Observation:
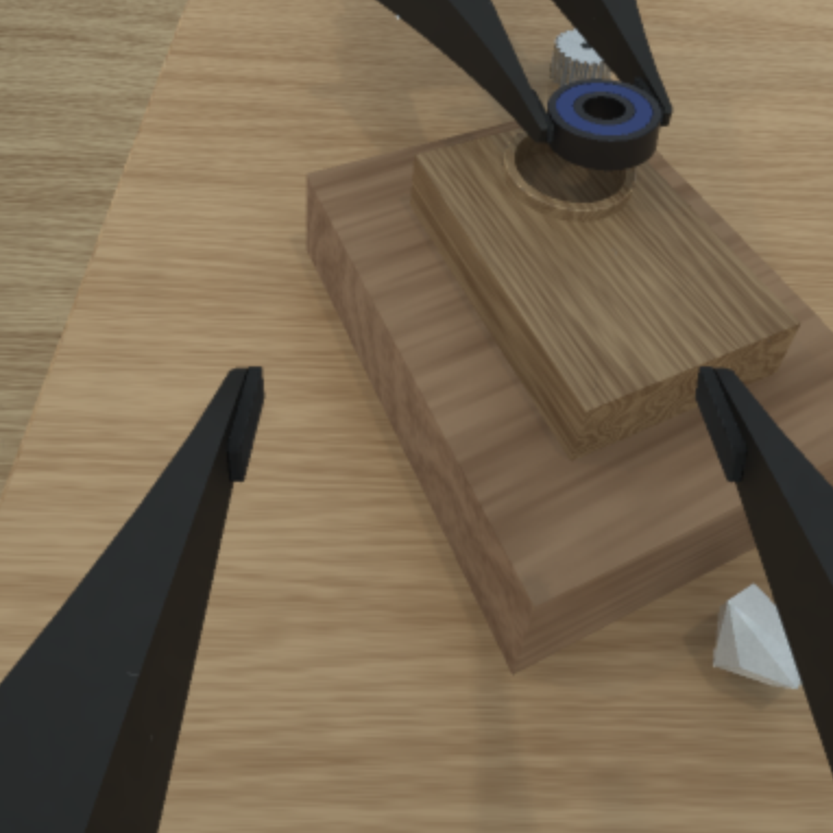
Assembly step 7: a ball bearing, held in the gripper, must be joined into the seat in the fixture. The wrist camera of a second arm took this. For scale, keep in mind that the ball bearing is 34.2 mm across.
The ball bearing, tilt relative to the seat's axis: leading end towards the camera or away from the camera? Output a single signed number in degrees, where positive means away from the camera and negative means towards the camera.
-4
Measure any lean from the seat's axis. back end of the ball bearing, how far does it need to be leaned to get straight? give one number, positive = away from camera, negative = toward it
-4°
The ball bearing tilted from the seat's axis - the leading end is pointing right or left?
right
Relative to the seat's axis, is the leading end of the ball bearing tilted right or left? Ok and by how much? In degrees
right, 6 degrees
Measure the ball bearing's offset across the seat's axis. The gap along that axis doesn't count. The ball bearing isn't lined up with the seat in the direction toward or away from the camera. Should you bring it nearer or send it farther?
Nearer
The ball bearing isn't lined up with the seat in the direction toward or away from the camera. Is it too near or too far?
Too far
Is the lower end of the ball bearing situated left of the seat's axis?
no
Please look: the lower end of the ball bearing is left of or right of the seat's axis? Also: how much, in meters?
right, 0.0073 m
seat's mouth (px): (570, 163)
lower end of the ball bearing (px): (600, 137)
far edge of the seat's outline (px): (578, 130)
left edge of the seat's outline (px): (515, 150)
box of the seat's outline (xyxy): [514, 127, 626, 203]
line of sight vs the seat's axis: 50 degrees
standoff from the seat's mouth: 0.0092 m
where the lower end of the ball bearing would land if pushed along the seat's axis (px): (595, 159)
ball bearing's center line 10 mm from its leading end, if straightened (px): (607, 112)
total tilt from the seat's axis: 7 degrees
